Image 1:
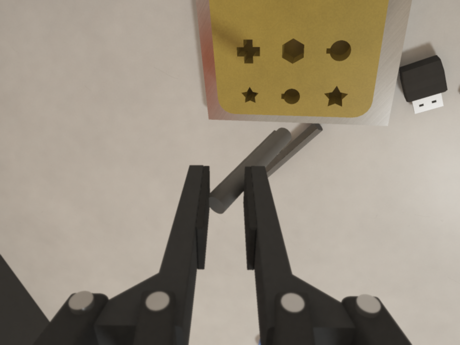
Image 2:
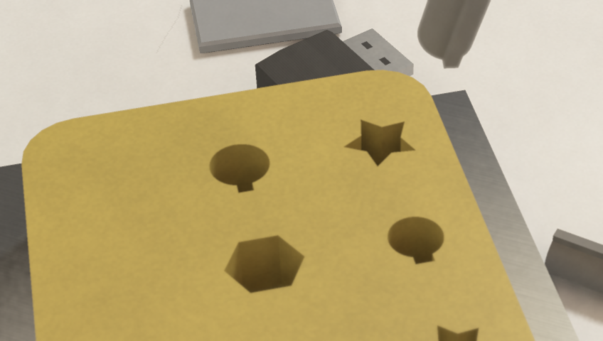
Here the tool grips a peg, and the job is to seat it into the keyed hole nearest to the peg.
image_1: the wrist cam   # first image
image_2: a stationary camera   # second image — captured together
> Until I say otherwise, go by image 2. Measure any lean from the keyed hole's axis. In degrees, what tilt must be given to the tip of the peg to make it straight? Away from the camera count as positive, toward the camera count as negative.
-19°

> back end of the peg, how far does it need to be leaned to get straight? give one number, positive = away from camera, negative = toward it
+19°

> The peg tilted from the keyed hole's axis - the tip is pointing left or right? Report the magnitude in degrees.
Left, 10°

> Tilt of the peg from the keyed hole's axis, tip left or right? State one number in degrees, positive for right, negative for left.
-10

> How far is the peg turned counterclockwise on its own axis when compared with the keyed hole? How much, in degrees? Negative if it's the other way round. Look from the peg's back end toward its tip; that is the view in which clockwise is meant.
-4

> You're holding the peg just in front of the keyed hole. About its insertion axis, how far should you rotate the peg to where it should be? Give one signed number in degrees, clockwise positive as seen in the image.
-4°

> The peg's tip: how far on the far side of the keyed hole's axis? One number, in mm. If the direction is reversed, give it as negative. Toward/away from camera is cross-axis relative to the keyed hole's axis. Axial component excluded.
0.8
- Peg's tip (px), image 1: [283, 135]
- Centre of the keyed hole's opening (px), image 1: [291, 96]
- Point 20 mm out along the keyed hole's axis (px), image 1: [288, 112]
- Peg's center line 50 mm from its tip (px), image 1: [217, 203]
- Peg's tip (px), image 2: [445, 35]
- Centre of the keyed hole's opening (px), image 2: [415, 236]
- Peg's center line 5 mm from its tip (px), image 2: [453, 15]
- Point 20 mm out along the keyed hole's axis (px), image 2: [417, 136]
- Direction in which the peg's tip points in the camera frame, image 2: [-0.11, 0.45, 0.89]
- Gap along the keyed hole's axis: 37.0 mm
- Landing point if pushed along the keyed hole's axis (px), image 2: [438, 233]
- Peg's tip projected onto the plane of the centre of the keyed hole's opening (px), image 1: [291, 102]
